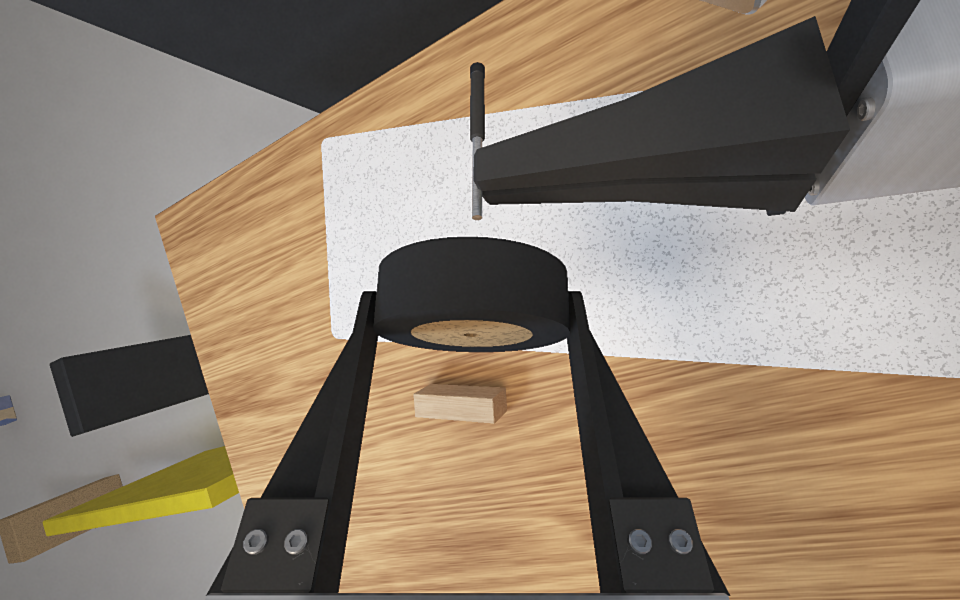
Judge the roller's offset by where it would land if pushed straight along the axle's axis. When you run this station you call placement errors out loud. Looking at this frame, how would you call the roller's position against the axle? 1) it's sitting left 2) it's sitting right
1

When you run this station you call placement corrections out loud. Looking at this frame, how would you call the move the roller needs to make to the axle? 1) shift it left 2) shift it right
2

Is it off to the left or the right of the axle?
left

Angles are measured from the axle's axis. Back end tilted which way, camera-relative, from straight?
Away from the camera.

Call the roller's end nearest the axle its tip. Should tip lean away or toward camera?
away
